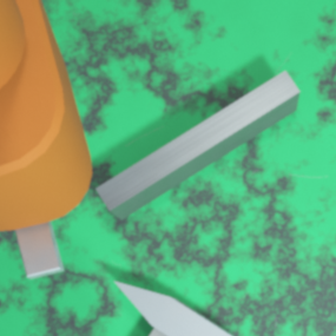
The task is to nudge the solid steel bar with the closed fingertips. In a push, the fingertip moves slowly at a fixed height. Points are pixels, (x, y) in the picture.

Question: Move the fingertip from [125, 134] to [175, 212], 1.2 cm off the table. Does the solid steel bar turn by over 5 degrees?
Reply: Yes.
